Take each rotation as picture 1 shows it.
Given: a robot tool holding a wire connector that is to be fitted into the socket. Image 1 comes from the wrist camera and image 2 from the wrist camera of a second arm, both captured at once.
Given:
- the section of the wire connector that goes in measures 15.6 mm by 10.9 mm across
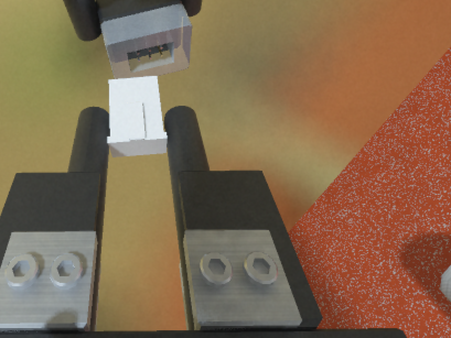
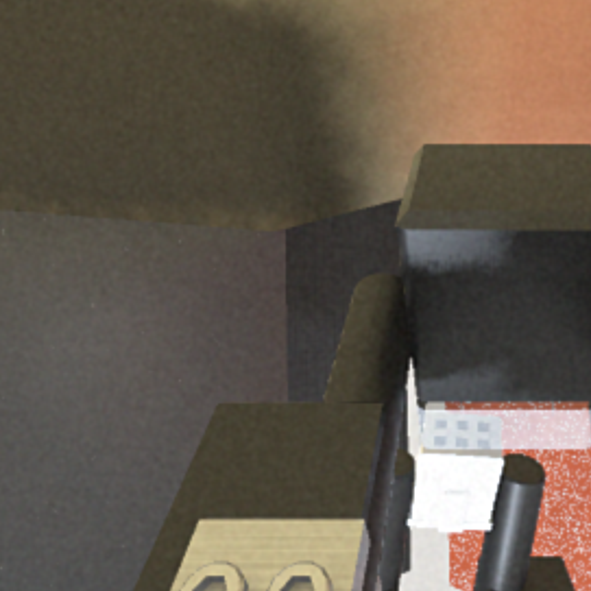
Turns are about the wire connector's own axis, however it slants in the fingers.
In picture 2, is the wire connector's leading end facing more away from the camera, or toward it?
Toward

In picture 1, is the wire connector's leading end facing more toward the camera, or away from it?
Away

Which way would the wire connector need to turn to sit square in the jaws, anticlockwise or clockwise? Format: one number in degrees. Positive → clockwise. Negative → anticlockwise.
3
